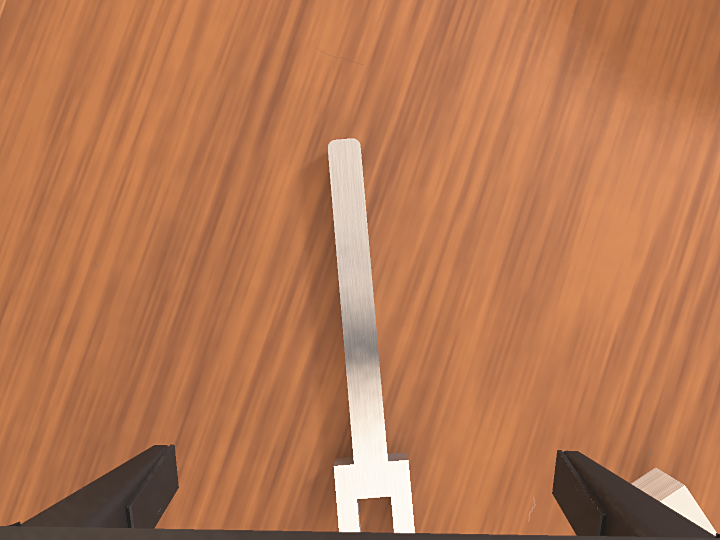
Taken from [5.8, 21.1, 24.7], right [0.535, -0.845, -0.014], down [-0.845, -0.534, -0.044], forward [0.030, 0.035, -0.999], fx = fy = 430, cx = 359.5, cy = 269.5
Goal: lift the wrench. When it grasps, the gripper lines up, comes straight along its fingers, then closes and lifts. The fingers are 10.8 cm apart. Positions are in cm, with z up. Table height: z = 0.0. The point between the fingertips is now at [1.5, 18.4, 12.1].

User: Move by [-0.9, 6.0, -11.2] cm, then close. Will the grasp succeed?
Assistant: No

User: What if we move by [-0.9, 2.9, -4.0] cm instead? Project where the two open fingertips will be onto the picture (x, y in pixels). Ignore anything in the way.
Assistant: [147, 401] and [430, 404]

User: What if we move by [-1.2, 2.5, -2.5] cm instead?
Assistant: [130, 426] and [441, 430]

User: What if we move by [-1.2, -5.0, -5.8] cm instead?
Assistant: [320, 498] and [580, 502]

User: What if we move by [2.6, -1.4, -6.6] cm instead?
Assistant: [301, 372] and [546, 375]

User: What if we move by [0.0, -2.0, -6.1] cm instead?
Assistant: [278, 432] and [531, 436]

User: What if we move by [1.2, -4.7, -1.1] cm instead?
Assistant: [338, 500] and [688, 505]

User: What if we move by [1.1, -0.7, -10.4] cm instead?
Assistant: [285, 375] and [489, 377]
